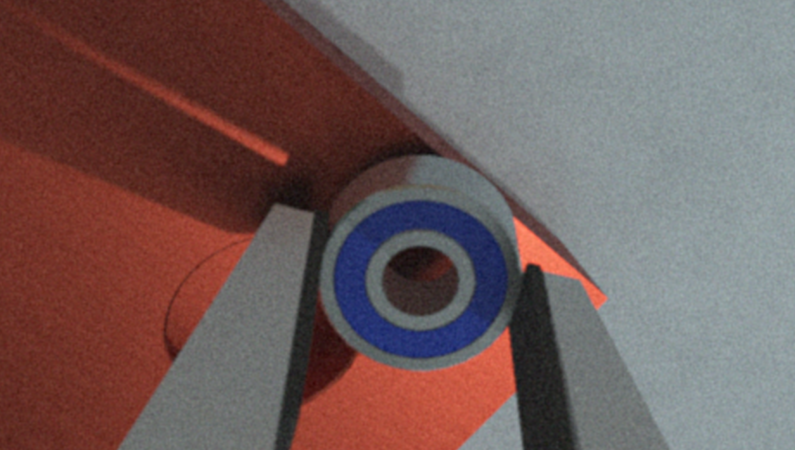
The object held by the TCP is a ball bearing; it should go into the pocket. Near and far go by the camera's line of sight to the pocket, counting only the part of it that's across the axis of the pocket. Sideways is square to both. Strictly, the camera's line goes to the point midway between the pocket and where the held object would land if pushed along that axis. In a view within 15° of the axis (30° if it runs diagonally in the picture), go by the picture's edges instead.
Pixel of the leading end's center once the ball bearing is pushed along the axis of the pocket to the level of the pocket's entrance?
[412, 234]

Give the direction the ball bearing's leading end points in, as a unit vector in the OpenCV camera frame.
[0.00, -0.39, 0.92]

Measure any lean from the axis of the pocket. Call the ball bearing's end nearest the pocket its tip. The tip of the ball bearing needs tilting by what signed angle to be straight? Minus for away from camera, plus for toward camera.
+10°

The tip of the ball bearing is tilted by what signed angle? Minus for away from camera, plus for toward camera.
-10°

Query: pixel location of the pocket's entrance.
[267, 328]

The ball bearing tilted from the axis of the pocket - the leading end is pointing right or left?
Right

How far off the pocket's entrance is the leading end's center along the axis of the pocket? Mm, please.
3 mm

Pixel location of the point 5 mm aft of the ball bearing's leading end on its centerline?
[420, 266]

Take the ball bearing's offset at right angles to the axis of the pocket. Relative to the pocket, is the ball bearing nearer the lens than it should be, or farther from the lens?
Nearer

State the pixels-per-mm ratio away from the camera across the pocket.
7.7

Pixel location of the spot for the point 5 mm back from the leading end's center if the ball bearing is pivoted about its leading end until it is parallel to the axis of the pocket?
[433, 269]

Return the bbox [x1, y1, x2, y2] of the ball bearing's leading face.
[322, 156, 517, 334]

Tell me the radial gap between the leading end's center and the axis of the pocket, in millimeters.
19 mm

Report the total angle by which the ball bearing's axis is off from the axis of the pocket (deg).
17°
